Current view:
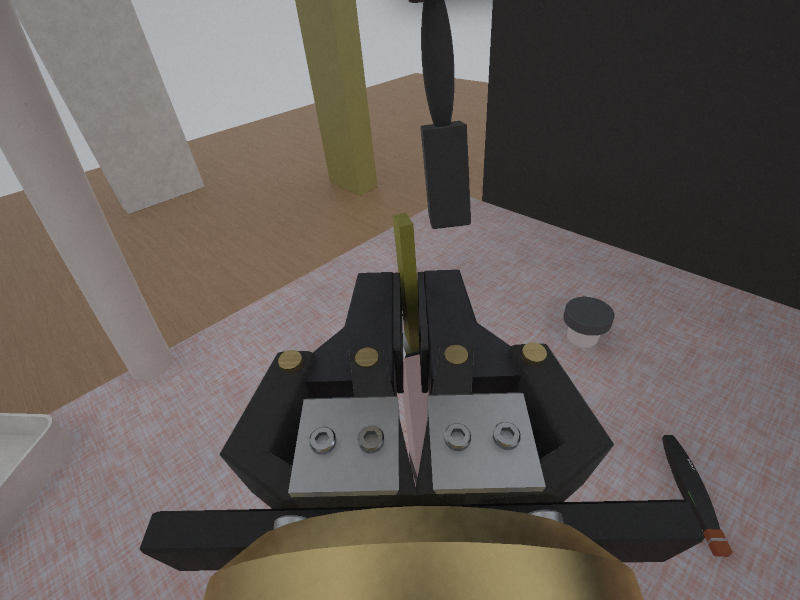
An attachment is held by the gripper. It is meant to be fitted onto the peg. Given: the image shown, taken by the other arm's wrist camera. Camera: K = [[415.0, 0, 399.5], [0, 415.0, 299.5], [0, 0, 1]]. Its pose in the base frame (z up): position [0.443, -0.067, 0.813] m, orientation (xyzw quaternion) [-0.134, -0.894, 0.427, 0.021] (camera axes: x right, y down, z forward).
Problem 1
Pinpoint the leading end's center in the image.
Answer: (448, 219)

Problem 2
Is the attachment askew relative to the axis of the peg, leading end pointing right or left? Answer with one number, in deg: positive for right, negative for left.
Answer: 3

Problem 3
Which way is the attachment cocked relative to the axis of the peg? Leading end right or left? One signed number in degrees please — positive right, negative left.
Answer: 3

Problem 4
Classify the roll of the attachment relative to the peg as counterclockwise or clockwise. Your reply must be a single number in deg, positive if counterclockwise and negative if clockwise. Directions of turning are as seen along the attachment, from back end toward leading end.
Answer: -14

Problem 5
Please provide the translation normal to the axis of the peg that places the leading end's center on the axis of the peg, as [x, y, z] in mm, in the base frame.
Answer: [8.5, -6.5, -0.2]

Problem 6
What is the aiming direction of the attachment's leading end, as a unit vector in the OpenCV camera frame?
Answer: [0.12, 0.88, 0.45]

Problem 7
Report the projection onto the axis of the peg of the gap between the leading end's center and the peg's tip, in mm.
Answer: 1.2

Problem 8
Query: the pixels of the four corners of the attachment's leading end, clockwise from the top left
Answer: (428, 215), (464, 210), (471, 225), (431, 229)

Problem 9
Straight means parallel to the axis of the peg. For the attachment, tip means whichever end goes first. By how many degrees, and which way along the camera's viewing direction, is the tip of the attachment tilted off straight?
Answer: 11° toward the camera

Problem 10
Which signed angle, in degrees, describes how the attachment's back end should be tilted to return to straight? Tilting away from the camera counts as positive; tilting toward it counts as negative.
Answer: -11°

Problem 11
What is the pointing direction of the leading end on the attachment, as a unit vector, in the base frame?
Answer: [0.01, 0.22, -0.98]

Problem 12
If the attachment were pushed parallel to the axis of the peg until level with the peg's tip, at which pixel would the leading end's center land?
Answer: (448, 224)

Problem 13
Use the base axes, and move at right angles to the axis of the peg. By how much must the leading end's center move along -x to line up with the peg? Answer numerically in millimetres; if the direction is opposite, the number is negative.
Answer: -8.5

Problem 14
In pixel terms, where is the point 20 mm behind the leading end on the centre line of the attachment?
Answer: (441, 118)

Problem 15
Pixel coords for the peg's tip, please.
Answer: (402, 219)

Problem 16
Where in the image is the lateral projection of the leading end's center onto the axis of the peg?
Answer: (402, 214)

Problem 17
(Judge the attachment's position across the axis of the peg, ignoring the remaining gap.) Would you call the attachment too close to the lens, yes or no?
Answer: Yes

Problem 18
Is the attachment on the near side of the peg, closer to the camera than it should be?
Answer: Yes

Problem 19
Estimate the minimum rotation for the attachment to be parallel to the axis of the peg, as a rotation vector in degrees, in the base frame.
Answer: [-11, 0, 0]

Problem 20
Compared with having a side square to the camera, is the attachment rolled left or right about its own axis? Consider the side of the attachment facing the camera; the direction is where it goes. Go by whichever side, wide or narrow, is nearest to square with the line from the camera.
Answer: Right
